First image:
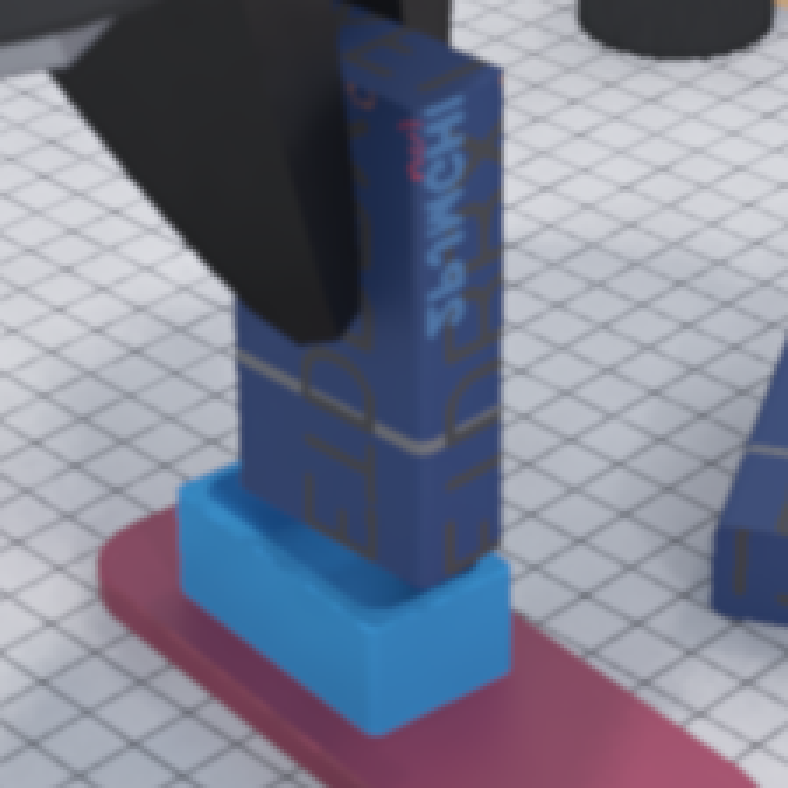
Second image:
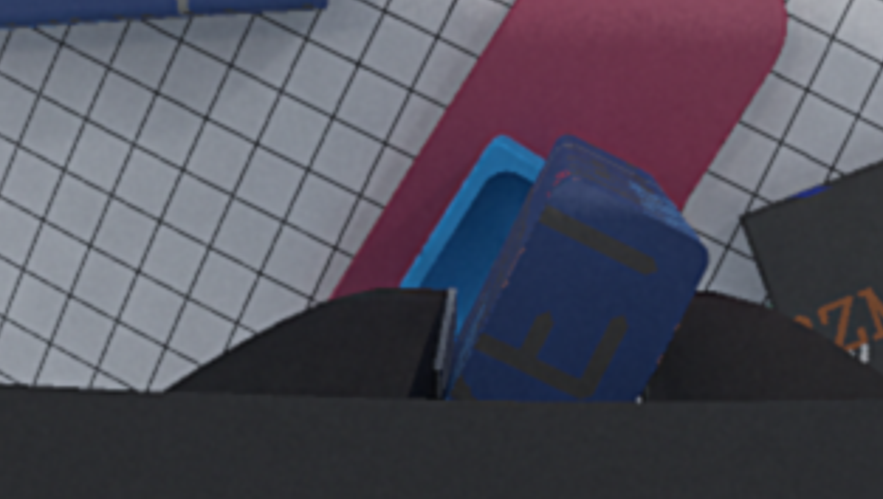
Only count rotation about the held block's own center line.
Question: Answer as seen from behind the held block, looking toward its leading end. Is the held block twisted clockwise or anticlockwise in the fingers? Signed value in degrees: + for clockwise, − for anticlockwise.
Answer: 26
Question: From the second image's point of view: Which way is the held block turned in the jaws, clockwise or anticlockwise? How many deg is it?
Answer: Clockwise, 26°
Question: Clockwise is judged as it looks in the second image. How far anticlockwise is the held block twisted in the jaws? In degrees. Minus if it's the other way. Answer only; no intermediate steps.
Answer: -26
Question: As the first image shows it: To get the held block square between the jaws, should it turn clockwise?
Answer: No
